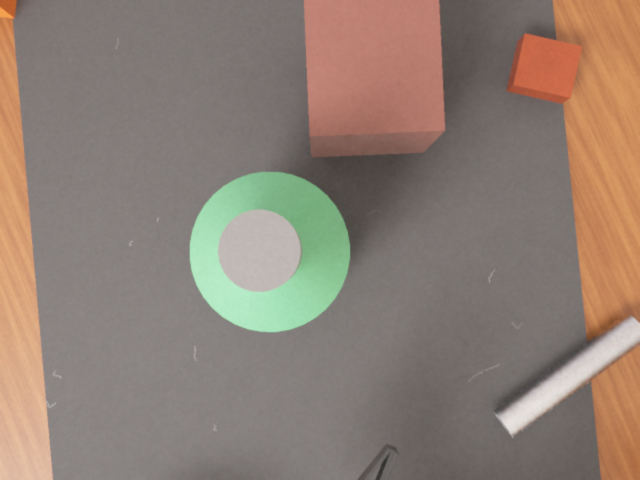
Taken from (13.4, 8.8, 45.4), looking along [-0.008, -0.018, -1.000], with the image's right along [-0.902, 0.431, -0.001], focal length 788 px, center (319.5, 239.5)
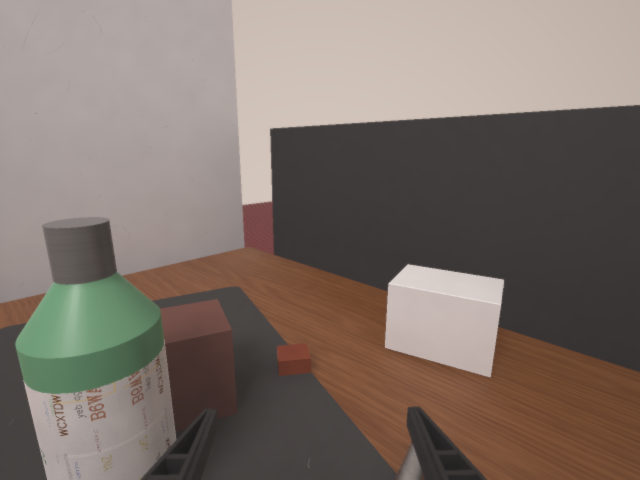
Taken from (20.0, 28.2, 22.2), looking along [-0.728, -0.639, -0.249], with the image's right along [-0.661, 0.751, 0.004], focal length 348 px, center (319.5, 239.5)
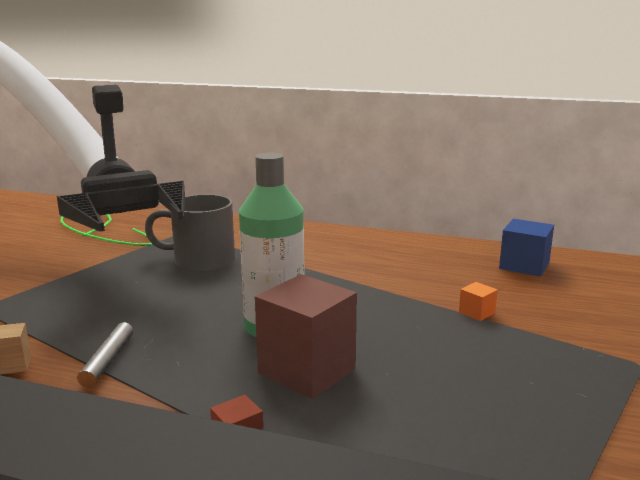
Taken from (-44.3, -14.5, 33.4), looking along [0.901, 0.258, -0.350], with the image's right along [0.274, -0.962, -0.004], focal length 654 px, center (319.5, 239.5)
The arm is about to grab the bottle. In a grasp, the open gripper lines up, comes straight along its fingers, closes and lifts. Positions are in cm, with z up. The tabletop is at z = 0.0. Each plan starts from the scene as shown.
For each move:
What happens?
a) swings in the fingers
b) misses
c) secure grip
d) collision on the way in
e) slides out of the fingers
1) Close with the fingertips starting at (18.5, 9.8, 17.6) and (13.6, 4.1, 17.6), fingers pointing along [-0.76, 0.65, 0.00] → e
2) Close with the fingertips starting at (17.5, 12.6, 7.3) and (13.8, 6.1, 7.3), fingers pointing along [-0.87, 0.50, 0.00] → d
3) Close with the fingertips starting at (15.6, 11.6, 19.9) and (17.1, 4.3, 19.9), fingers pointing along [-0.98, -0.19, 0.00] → b
